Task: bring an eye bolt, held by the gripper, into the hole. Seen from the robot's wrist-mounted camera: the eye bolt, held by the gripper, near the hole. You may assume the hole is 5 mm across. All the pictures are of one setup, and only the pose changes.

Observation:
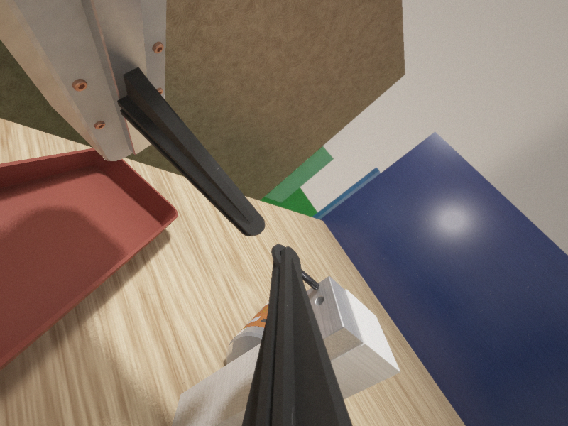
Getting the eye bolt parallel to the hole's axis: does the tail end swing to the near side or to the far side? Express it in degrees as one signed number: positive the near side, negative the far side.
0

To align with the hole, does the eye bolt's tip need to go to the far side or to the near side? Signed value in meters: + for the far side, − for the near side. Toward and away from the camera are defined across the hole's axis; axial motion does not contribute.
-0.007

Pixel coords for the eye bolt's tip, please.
[316, 287]

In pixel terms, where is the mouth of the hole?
[319, 300]

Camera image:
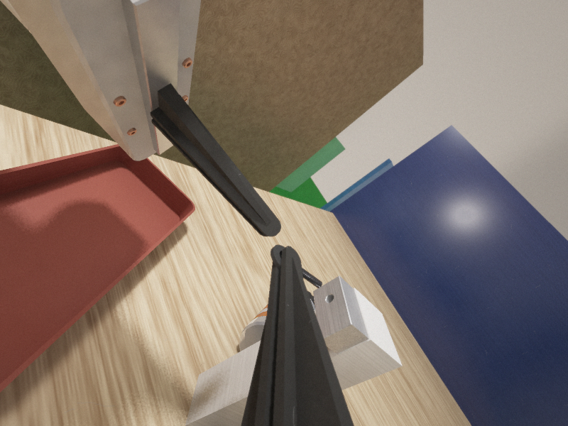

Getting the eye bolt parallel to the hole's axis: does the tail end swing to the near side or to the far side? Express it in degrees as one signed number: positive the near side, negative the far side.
2

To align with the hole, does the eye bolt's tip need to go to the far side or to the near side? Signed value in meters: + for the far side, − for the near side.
0.001

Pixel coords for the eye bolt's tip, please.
[319, 284]

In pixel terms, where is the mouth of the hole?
[329, 298]

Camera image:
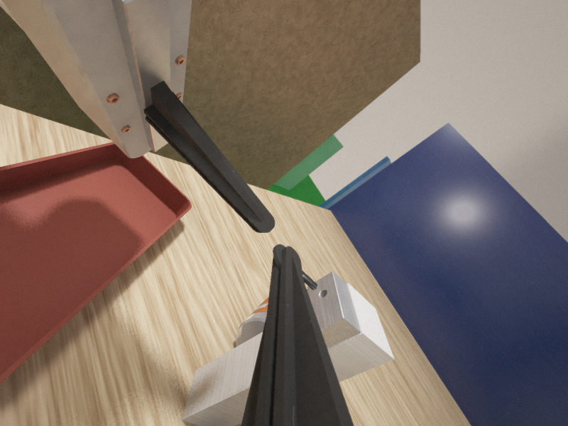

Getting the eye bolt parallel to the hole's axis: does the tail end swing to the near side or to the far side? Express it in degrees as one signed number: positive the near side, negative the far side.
-4

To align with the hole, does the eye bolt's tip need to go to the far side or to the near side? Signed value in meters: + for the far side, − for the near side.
0.002

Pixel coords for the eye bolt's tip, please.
[314, 286]

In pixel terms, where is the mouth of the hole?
[323, 293]
